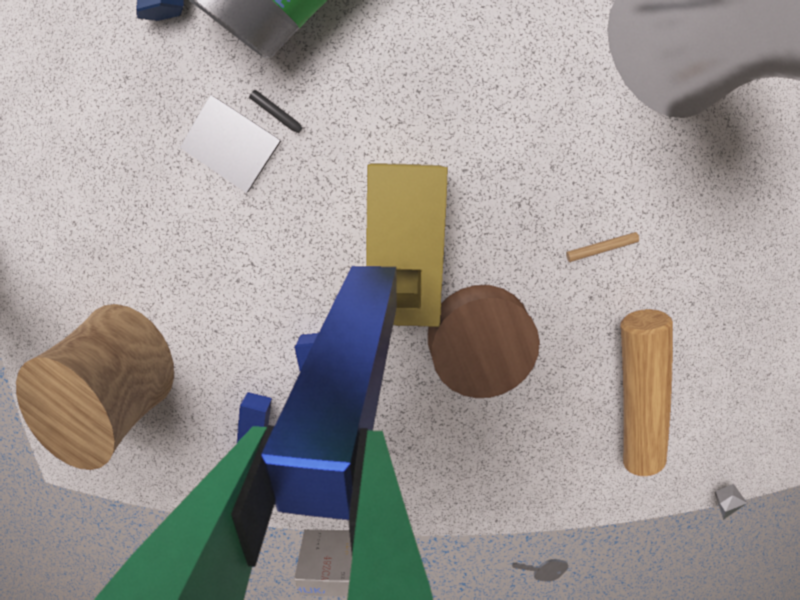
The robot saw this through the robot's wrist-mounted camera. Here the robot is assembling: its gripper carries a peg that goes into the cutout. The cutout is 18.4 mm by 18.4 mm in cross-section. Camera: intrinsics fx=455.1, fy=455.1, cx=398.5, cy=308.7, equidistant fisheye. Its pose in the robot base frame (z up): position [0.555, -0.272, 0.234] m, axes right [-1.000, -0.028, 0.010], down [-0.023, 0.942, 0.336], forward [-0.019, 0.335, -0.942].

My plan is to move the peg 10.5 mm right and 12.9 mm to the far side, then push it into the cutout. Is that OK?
No. Swing the peg's rear end 5° right and 6° to the near side, pivoting on its tip. Then make that move, and guide it straight in.

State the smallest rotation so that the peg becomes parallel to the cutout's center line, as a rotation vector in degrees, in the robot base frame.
[6, -5, 0]

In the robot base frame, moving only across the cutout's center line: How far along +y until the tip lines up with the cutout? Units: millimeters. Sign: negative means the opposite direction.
+13.0

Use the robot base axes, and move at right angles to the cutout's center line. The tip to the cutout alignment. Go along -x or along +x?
-x

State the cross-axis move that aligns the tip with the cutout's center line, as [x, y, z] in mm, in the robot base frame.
[-10.3, 13.0, 0.0]
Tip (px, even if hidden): [374, 285]
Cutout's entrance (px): [400, 289]
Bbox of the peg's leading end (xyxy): [355, 267, 394, 303]
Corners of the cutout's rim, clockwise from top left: [380, 269], [421, 270], [419, 308], [380, 307]
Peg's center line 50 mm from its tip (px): [351, 357]
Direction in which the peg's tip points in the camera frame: [0.08, -0.43, 0.90]
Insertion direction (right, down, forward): [-0.01, -0.34, 0.94]
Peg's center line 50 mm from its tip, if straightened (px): [367, 340]
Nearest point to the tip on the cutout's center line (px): [401, 319]
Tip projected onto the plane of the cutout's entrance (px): [378, 260]
